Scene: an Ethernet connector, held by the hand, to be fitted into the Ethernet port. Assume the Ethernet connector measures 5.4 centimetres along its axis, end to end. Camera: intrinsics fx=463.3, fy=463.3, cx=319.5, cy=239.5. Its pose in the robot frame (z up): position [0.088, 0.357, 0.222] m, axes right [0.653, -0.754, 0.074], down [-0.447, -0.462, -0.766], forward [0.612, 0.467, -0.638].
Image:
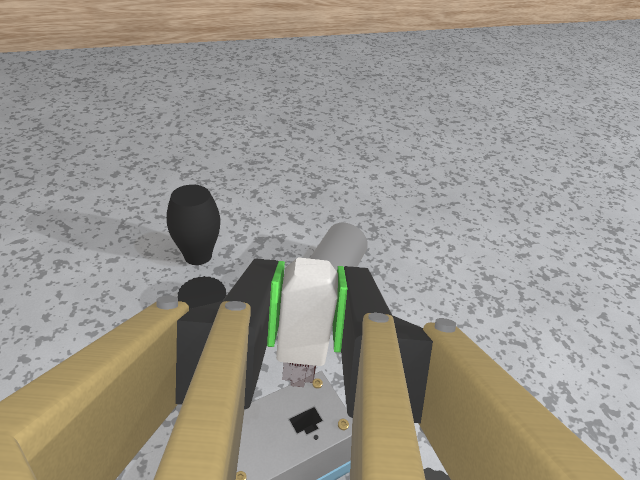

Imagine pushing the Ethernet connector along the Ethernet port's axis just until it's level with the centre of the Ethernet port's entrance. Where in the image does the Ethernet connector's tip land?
[294, 421]
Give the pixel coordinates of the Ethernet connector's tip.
[298, 374]
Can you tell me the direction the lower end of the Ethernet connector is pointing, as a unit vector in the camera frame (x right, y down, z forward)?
[-0.11, 0.78, 0.62]
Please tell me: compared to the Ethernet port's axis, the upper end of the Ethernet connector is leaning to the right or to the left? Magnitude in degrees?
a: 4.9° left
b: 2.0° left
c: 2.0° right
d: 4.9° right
c
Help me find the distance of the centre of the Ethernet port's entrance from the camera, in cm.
21.0 cm
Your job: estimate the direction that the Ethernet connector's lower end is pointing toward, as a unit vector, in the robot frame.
[-0.04, 0.01, -1.00]
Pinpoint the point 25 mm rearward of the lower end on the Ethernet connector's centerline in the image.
[304, 330]
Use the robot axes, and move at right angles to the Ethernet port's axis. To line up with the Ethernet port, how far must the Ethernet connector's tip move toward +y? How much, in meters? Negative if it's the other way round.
-0.0031
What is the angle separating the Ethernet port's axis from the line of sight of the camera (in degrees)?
29.0°
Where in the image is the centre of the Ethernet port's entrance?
[305, 419]
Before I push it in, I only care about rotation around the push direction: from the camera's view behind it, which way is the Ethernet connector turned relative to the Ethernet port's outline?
Clockwise
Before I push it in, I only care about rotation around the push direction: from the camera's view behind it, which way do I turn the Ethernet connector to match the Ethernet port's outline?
Counterclockwise
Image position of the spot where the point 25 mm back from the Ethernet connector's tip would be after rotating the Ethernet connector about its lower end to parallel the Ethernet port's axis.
[301, 331]
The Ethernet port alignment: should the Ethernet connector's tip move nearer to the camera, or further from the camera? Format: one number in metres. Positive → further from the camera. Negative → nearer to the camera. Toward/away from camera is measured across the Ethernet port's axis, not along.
+0.0009
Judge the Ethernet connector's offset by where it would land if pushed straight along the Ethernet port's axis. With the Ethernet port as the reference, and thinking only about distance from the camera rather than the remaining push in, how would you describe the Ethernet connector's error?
Closer to the camera than the target
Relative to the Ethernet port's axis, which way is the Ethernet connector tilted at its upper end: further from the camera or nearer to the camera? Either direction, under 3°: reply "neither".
neither
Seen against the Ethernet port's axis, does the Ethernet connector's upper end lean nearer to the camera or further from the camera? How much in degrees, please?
Further, 1.2°
